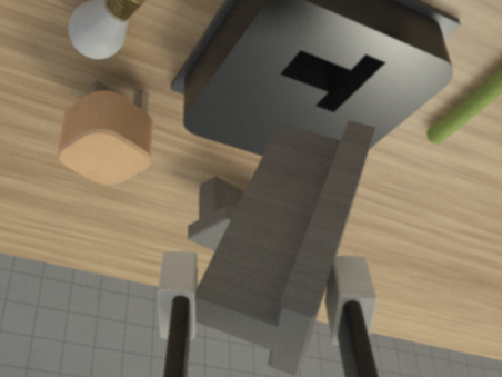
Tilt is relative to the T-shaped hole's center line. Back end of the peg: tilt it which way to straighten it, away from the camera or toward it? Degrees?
Away from the camera, 16°
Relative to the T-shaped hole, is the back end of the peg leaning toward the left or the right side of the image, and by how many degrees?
Toward the left side, 18 degrees
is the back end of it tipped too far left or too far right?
left
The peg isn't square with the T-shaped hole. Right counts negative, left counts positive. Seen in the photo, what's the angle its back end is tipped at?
18°
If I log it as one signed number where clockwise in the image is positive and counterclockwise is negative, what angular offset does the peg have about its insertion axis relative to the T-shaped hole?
-27°
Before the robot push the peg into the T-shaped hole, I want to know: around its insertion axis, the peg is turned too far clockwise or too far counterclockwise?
Too far counterclockwise
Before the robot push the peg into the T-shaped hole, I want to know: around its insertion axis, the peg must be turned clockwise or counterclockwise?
Clockwise
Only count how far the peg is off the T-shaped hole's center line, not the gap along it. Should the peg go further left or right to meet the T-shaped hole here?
right
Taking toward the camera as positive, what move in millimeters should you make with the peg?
-4.3 mm
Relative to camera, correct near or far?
Far
